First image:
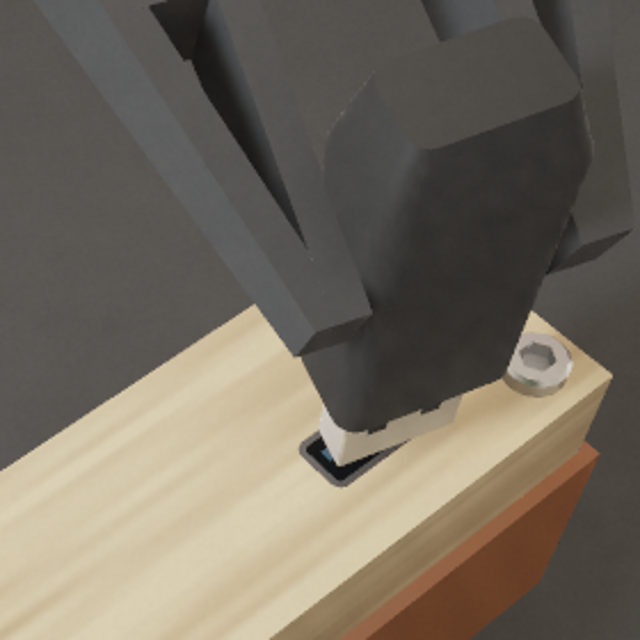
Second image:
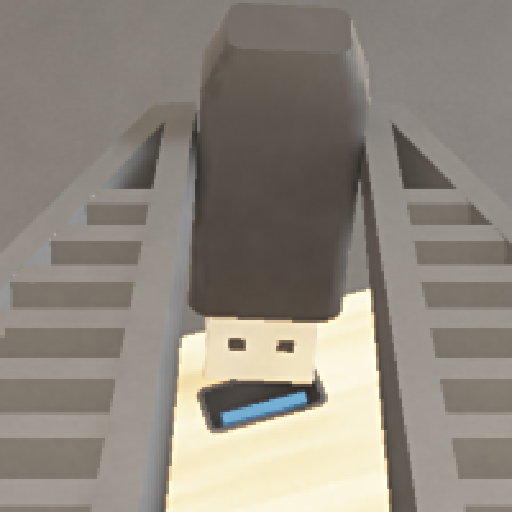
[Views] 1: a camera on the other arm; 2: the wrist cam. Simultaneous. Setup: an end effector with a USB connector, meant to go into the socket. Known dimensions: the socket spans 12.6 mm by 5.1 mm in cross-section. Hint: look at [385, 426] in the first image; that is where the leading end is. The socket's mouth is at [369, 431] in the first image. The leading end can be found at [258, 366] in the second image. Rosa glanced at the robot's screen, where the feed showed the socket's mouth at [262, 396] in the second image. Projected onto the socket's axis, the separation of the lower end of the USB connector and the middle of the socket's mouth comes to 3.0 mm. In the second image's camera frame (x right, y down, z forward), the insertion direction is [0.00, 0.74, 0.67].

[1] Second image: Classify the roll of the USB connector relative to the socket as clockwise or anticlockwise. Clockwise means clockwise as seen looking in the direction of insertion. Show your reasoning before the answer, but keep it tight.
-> Across its leading end, its midline runs from [203, 364] to [312, 369]
Matched to the socket, that would run from [206, 376] to [309, 357]
So it's rolled about 18° clockwise
So: clockwise
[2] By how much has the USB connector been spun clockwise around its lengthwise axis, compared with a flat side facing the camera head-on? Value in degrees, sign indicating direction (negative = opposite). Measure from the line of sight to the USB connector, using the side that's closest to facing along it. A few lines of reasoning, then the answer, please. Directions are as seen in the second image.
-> Across its leading end, its midline runs from [203, 364] to [312, 369]
Square to the camera, that would run from [204, 361] to [312, 371]
So it's rolled about 4° anticlockwise
So: -4
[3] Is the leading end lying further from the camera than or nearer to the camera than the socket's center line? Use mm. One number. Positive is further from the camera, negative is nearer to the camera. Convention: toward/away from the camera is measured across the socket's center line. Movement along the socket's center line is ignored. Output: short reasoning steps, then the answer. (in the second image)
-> The second image: leading end at [258, 366], socket at [262, 396]
The first image: leading end at [385, 426], socket at [369, 431]
Let g be the gap along the axis, d the offset away from the second image's camera, and s the offset to the right in the second image
s ≈ -0.4 mm
In the second image it looks 3.3 mm out along the axis: 0.58 g + 0.81 d = 3.3
In the first image it looks 0.8 mm out along the axis: 0.59 g - 0.65 d - 0.48 s = 0.8
Solving: g = 3.1 mm, d = 1.9 mm
So: 1.9
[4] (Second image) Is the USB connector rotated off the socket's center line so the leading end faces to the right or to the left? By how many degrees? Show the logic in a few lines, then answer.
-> Leading end at [258, 366]
30 mm back along its center line: [277, 159]
If it were straight, that would be at [256, 183]
The difference has a component of 21.6 px to the right
At about 10.0 px/mm, that's 21.6 / 10.0 = 2.2 mm
Its rear end leans asin(2.2 / 30) = 4° that way, so its leading end points to the left
So: left, 4°
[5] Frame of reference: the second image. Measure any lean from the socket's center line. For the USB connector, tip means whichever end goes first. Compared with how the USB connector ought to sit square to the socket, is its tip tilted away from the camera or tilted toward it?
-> Toward it
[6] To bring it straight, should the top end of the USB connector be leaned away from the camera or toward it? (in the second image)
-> Lean it 7 degrees toward the camera.
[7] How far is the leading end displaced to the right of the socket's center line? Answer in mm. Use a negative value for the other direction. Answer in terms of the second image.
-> -0.4
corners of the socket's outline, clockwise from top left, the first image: [303, 449], [397, 381], [434, 414], [339, 483]
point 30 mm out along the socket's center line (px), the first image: [416, 208]
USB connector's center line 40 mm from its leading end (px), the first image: [458, 148]
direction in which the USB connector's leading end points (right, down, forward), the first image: [0.03, 0.39, 0.92]
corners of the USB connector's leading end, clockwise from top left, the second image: [204, 349], [311, 354], [312, 384], [203, 379]
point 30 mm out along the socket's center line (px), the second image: [260, 218]
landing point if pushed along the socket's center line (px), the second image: [258, 383]
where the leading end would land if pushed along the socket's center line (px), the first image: [381, 444]
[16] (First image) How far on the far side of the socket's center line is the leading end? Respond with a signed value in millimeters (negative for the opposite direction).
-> -1.2
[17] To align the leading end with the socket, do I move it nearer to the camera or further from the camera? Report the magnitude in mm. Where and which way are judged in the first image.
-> further, 1.2 mm
